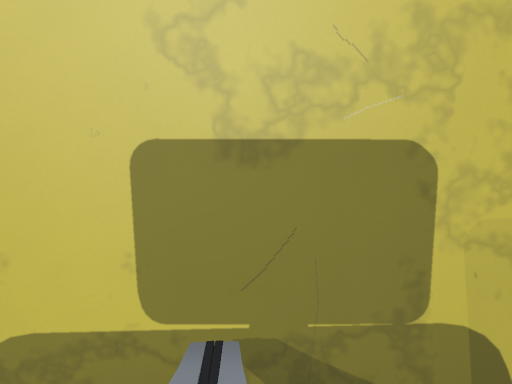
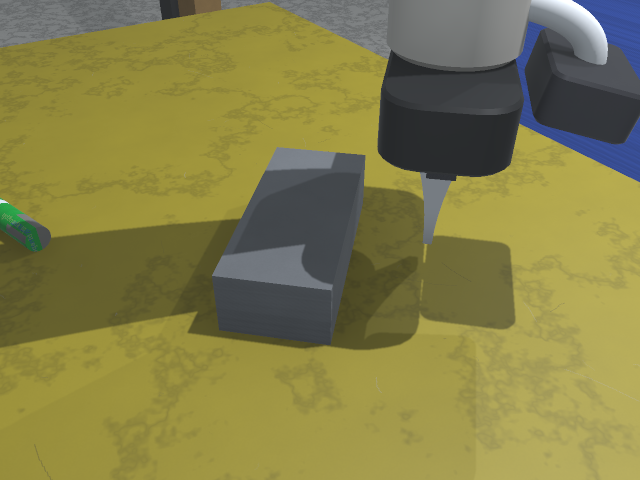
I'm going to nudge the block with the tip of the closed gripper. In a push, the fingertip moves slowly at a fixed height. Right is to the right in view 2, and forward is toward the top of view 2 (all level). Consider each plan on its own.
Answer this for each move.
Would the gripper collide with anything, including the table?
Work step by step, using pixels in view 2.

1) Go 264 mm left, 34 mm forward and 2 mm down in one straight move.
Path of the gripper's tip: [427, 238] to [4, 208]
Height above the table: 11 mm to 10 mm
After 40 mm, a finger hits the block at [353, 199].
Answer: Yes.

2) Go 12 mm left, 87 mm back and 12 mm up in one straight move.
Path of the gripper's tip: [427, 238] to [431, 329]
Height above the table: 11 mm to 23 mm
Nothing is in the way.
Answer: No.

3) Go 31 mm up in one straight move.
Path of the gripper's tip: [427, 238] to [433, 194]
Height above the table: 11 mm to 42 mm
Nothing is in the way.
Answer: No.

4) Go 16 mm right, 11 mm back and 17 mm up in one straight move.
Path of the gripper's tip: [427, 238] to [462, 226]
Height above the table: 11 mm to 28 mm
Nothing is in the way.
Answer: No.
